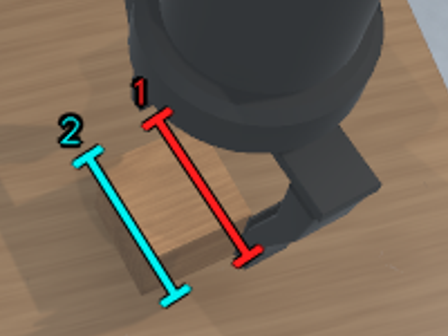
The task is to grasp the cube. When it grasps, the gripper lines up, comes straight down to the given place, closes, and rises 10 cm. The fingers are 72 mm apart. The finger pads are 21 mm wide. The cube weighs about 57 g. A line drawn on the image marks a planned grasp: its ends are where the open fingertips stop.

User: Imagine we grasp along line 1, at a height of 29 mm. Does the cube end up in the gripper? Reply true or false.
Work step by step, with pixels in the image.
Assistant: Open fingertips: (157, 118) and (248, 256)
Way in: clear.
The fingers overlap it by 17 mm from their tips.
Width at the pads: 45 mm
Once gripped, the pads press on it head-on.
Weight: about 57 g
Center of mass: (169, 210), 17 mm horizontally from the middle of where it's gripped
The pads can hold that.
Answer: true
